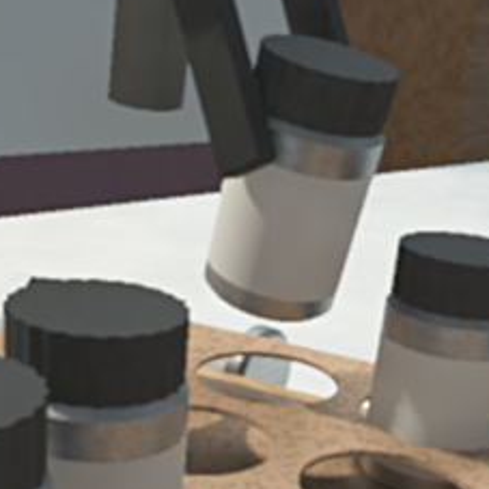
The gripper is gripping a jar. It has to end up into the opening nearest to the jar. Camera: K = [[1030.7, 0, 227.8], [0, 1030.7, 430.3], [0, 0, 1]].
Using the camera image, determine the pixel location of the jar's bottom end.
(266, 294)

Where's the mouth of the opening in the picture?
(266, 376)

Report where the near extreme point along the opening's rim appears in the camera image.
(263, 404)

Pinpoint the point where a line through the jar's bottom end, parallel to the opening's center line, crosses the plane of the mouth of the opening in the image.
(257, 378)

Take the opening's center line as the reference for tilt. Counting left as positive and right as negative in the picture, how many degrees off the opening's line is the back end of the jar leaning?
-8°

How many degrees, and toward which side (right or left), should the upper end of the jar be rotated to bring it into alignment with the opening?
8° to the left

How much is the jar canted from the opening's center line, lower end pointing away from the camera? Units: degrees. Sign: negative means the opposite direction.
8

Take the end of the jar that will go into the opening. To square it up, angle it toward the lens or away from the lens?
Toward the lens

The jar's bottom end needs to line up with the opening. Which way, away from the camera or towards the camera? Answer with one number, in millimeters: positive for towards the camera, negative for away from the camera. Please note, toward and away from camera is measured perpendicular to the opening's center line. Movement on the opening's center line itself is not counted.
-2.1
